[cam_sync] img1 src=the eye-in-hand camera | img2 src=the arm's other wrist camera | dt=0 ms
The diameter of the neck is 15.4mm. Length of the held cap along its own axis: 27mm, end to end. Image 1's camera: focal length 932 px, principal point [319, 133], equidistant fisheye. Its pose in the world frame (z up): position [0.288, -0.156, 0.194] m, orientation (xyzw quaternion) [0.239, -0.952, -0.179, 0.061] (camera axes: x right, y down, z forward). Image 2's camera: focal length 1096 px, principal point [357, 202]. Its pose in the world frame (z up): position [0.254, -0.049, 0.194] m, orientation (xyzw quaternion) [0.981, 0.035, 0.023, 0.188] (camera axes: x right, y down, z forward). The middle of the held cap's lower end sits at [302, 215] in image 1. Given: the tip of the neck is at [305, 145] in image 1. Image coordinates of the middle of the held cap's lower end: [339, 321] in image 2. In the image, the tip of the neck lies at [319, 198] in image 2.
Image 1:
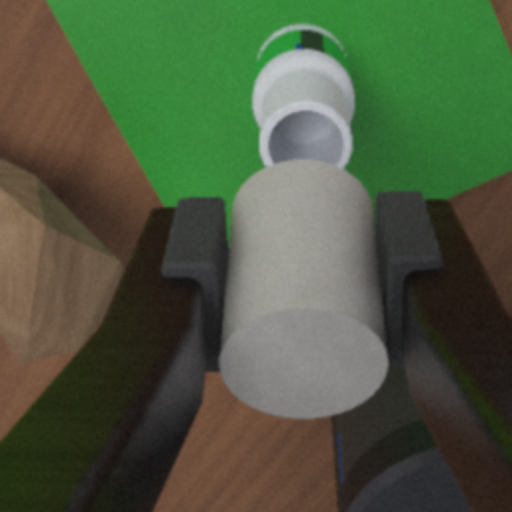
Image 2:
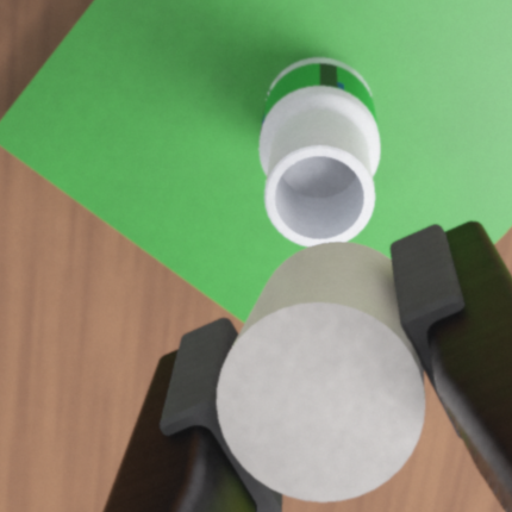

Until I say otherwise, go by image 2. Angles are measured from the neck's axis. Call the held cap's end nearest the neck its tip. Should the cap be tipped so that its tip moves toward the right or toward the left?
Its tip should move toward the left.
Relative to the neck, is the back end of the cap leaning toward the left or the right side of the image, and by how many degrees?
Toward the left side, 4.5 degrees
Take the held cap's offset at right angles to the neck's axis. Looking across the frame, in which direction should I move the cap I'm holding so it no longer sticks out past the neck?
To the left.
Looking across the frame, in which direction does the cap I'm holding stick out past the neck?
To the right.
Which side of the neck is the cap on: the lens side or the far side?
the far side
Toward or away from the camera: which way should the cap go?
Toward the camera
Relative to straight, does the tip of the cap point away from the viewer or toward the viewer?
away
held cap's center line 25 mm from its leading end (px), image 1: [303, 355]
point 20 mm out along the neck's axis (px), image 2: [319, 257]
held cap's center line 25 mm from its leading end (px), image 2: [322, 396]
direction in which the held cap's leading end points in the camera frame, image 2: [0.05, -0.17, 0.98]
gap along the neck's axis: 32.0 mm
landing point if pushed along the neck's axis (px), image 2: [335, 214]
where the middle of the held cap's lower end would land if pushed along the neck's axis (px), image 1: [299, 127]
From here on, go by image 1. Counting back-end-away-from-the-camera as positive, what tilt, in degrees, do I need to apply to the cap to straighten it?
-12.8 degrees
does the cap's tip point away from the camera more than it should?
no
